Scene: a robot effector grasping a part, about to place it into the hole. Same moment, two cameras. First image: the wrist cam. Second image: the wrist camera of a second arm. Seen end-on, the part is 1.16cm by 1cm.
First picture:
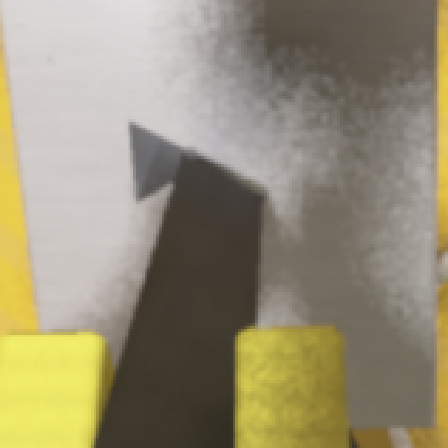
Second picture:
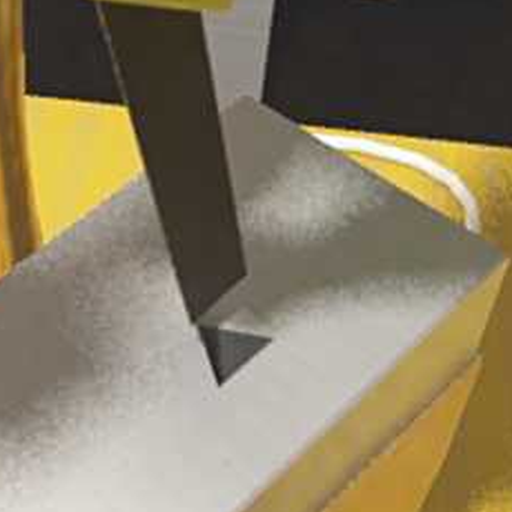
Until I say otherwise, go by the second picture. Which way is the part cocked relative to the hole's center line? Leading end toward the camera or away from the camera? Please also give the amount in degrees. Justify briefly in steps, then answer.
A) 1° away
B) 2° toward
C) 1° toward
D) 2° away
If it were straight, the part would be seen about 40° from end-on
It's seen about 38° from end-on
Its back end leans 40 - 38 = 2° toward the camera, so its leading end points away from the camera
Final answer: D

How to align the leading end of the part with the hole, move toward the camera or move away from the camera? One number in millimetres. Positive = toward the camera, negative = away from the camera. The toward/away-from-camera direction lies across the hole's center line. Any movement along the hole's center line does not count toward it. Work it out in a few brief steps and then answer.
The second picture: leading end at (202, 287), hole at (229, 349)
The first picture: leading end at (210, 196), hole at (158, 162)
Let g be the gap along the axis, d the offset away from the second picture's camera, and s the offset to the right in the second picture
s ≈ -3.5 mm
In the second picture it looks 9.0 mm out along the axis: 0.59 g + 0.81 d + 0.02 s = 9.0
In the first picture it looks 7.6 mm across the axis (right is positive): 0.93 d - 0.36 s = 7.6
Solving: g = 6.0 mm, d = 6.8 mm
Final answer: 6.8

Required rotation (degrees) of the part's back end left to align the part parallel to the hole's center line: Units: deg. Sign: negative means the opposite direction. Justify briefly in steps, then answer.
Leading end at (202, 287)
30 mm back along its center line: (163, 131)
If it were straight, that would be at (193, 119)
The difference has a component of 29.8 px left
At about 8.61 px/mm, that's 29.8 / 8.61 = 3.5 mm
Its back end leans asin(3.5 / 30) = 7° that way, so its leading end points right
Final answer: -7
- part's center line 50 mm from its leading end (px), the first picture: (170, 402)
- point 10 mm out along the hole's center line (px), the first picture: (146, 195)
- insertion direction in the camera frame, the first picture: [0.03, -0.32, 0.95]
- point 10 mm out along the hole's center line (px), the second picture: (228, 306)
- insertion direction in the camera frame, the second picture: [0.06, 0.49, 0.87]
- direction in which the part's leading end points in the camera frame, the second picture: [0.17, 0.45, 0.88]
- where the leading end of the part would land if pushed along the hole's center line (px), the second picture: (204, 314)
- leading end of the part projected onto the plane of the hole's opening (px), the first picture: (215, 176)
